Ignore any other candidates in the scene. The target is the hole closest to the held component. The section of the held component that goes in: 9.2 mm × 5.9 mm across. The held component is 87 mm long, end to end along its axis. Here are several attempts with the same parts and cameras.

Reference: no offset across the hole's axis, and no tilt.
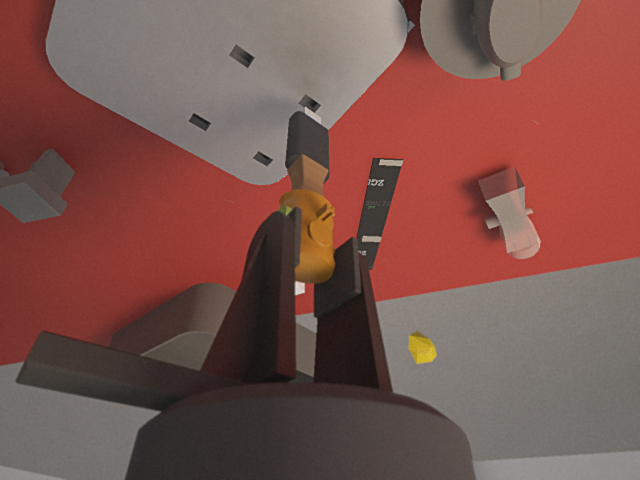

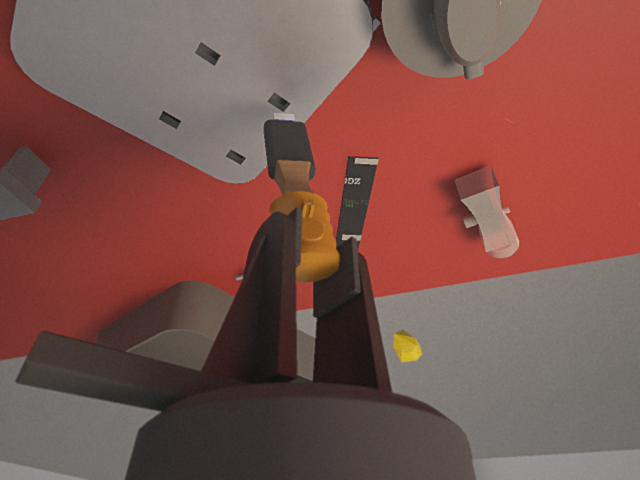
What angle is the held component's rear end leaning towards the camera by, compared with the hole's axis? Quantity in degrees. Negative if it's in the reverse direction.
3
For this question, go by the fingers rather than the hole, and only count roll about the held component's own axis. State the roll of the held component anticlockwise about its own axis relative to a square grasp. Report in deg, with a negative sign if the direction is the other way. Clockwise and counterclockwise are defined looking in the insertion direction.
28
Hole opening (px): (279, 102)
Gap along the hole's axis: 11.3 mm

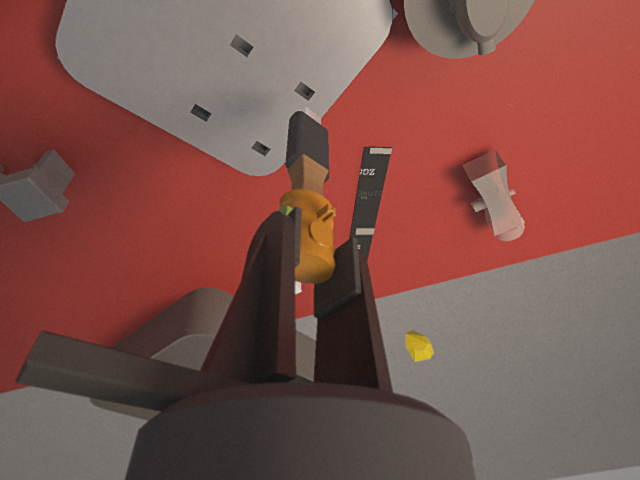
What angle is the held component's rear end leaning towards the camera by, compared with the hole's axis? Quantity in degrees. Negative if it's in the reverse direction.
-5
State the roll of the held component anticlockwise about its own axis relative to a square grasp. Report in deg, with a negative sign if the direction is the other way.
-2
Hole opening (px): (304, 91)
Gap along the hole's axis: 28.3 mm

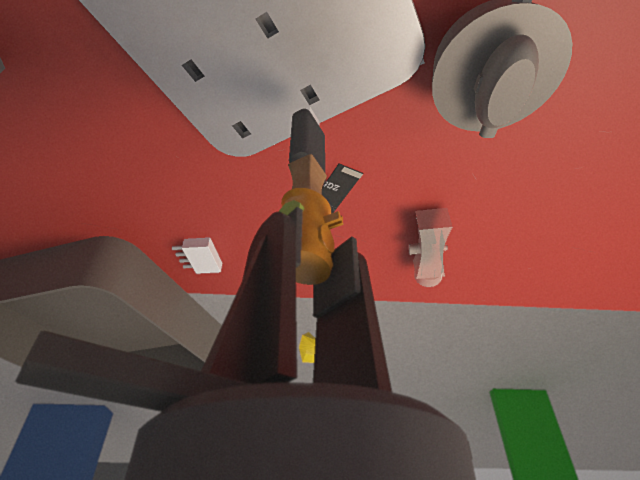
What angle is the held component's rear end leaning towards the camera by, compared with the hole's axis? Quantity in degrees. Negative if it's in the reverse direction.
0
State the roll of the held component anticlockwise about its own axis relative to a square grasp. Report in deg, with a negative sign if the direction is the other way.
-23
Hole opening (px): (310, 95)
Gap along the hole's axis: 18.4 mm

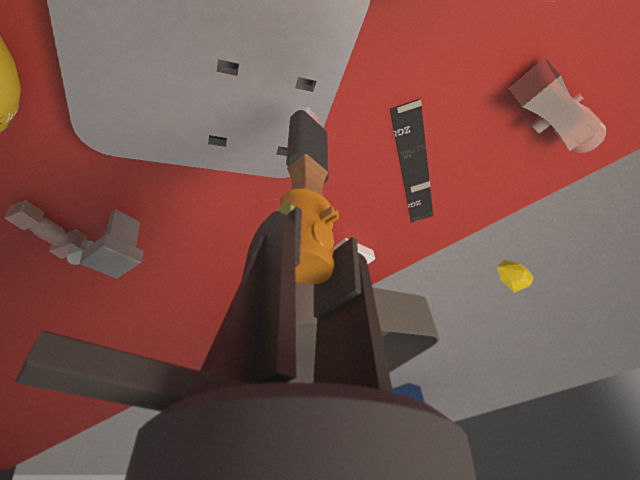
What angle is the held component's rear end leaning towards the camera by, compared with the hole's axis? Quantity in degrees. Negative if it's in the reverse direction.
4
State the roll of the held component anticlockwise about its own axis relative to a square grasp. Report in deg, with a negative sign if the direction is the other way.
-9
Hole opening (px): (305, 84)
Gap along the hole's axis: 19.0 mm

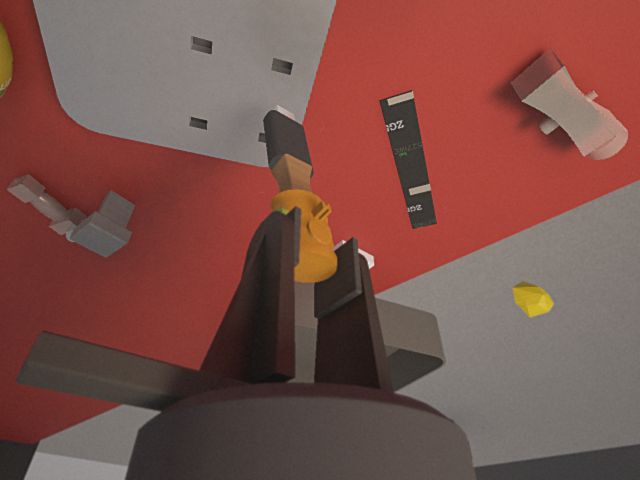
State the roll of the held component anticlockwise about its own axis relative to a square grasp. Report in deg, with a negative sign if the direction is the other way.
0
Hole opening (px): (282, 66)
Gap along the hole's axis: 21.3 mm
